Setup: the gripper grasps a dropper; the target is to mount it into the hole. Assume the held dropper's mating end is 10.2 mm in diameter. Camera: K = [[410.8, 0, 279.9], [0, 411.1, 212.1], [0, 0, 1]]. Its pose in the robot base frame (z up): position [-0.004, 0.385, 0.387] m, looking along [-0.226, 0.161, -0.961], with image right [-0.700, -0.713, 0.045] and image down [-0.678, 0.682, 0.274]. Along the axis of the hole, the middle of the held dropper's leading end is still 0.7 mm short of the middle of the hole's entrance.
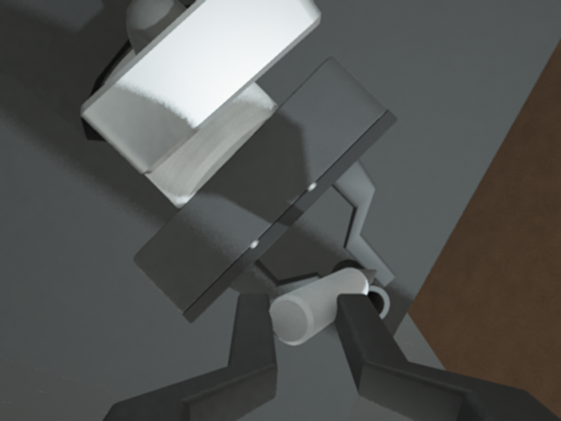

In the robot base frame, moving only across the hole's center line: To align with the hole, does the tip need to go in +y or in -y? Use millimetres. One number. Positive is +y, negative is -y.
10.7
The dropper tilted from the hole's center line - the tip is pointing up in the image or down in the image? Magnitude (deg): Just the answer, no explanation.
9.6° down
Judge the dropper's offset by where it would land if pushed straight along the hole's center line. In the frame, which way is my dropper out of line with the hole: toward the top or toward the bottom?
top
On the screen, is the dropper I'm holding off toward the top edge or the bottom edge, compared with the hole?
top
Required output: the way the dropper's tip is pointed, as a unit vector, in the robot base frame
[-0.51, -0.20, -0.84]
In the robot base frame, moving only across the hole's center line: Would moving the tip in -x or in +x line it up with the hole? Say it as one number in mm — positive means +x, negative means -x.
-9.2
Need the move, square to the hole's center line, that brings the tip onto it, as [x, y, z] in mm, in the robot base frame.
[-9.2, 10.7, 1.0]
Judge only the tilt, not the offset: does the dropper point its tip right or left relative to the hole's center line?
Right
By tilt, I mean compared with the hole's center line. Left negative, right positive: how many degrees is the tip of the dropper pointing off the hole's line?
33.1°
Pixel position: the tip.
[374, 271]
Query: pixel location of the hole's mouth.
[369, 305]
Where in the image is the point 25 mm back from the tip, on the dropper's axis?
[355, 283]
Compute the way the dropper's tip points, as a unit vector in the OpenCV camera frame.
[0.46, -0.02, 0.89]
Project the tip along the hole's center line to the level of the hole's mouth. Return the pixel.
[374, 271]
